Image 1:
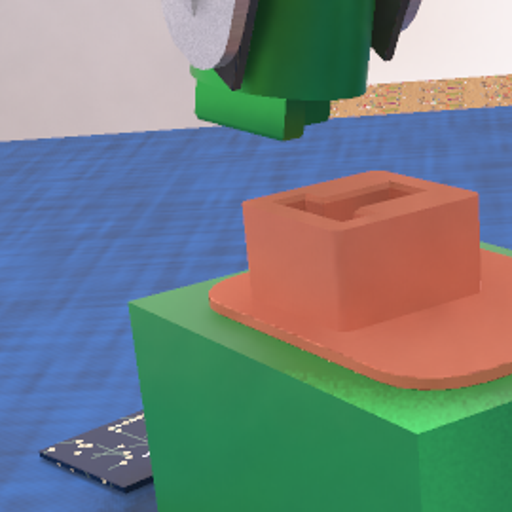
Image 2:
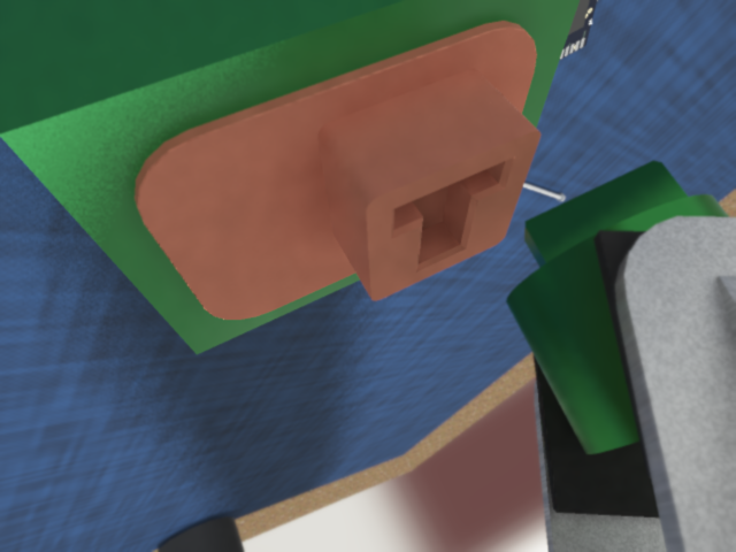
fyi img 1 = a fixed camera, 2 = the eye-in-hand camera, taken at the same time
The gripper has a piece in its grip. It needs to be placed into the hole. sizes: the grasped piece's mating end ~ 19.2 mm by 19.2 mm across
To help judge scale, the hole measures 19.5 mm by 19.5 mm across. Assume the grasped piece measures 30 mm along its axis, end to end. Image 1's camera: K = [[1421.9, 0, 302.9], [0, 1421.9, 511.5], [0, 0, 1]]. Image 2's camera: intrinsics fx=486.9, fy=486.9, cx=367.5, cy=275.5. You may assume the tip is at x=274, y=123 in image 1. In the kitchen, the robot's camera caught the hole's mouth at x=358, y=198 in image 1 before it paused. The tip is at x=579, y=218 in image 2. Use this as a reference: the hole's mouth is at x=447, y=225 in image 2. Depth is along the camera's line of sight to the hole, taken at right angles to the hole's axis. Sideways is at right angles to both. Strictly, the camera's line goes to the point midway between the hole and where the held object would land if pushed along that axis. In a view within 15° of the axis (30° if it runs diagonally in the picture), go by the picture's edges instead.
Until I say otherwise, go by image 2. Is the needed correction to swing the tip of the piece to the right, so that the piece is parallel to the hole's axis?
no

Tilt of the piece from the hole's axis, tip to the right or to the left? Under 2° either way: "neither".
right

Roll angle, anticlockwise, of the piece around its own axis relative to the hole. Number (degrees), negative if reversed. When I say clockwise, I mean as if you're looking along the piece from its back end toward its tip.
+18.1

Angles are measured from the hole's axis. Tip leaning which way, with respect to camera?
Toward the camera.

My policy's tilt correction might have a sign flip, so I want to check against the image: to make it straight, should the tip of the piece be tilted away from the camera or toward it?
The tip should be tilted away from the camera.
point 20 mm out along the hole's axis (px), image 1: x=349, y=73
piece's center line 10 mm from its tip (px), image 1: x=278, y=62
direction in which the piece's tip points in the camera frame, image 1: [-0.08, 0.88, 0.46]
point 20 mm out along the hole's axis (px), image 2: x=520, y=322
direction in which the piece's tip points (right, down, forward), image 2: [-0.35, -0.85, 0.39]
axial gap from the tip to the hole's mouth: 11.4 mm
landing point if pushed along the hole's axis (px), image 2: x=534, y=169
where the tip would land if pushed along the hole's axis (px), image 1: x=281, y=190
